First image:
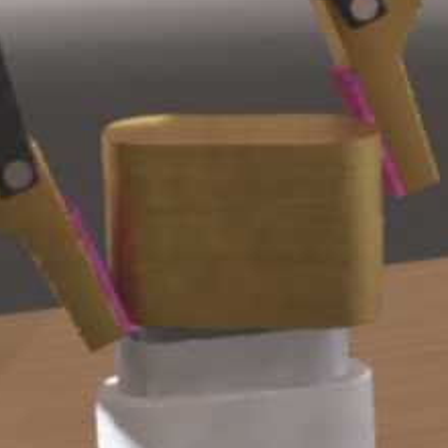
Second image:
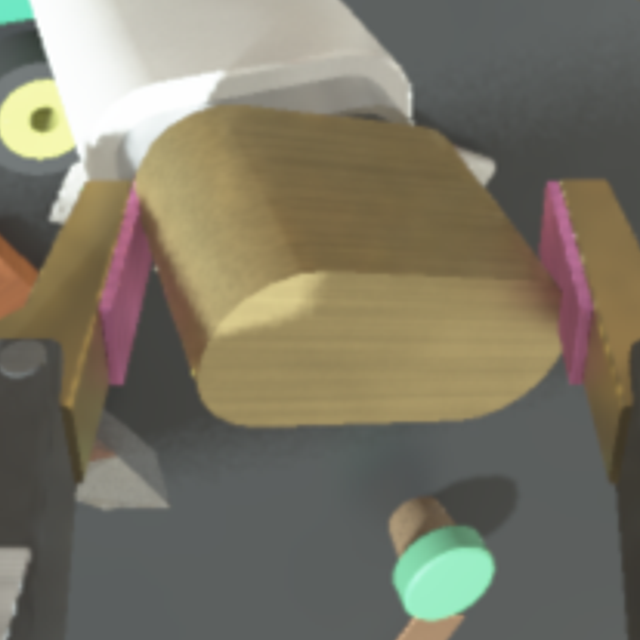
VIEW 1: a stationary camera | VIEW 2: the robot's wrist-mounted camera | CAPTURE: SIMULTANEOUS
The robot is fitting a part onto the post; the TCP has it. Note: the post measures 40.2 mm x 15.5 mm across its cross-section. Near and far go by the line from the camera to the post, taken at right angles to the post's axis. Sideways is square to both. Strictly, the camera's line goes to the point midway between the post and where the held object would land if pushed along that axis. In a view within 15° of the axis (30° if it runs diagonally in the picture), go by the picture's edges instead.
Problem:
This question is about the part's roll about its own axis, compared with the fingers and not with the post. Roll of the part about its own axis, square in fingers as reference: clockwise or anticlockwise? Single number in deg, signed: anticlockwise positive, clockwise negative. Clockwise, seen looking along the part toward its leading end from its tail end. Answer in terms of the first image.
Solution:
-22
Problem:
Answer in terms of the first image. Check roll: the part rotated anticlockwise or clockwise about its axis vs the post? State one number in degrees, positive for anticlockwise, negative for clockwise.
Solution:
-21
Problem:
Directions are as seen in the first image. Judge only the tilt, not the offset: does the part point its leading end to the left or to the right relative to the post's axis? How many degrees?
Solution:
1° left
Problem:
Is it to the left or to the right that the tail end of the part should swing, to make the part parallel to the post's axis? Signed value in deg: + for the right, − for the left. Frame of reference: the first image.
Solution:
-1
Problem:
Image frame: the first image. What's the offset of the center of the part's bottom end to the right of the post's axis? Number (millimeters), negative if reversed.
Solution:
2.8
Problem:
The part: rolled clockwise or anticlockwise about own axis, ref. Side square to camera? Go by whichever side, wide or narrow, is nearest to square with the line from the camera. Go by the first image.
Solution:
Clockwise
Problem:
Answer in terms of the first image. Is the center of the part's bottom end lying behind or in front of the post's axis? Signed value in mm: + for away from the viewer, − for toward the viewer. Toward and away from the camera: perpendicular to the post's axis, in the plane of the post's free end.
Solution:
0.3
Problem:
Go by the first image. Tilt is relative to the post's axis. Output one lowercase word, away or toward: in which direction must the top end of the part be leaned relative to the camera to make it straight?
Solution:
away
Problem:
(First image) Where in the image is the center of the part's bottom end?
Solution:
(246, 309)
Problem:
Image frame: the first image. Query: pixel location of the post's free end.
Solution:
(230, 326)
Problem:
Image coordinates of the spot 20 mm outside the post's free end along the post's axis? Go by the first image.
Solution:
(224, 212)
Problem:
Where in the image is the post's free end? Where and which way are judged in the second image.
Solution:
(277, 173)
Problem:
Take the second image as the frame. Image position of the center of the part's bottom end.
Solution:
(304, 182)
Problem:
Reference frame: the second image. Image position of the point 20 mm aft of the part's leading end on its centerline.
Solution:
(360, 282)
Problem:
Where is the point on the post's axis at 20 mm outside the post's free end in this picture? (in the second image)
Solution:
(329, 260)
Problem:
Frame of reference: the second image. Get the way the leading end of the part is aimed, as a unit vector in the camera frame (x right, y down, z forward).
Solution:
[-0.36, -0.51, 0.78]
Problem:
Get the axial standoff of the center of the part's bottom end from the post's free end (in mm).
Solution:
2.8
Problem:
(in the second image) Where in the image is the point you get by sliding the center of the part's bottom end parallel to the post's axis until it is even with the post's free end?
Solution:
(297, 171)
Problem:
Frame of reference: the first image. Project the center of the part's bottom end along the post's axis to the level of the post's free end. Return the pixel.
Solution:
(247, 325)
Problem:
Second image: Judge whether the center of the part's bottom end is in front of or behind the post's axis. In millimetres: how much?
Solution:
1.5 mm behind
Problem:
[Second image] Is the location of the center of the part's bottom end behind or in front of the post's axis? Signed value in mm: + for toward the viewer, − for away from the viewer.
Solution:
-1.5
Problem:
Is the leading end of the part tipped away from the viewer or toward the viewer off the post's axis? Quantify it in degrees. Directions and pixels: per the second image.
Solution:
5° toward
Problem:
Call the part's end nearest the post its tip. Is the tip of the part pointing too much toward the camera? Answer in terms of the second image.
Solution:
Yes
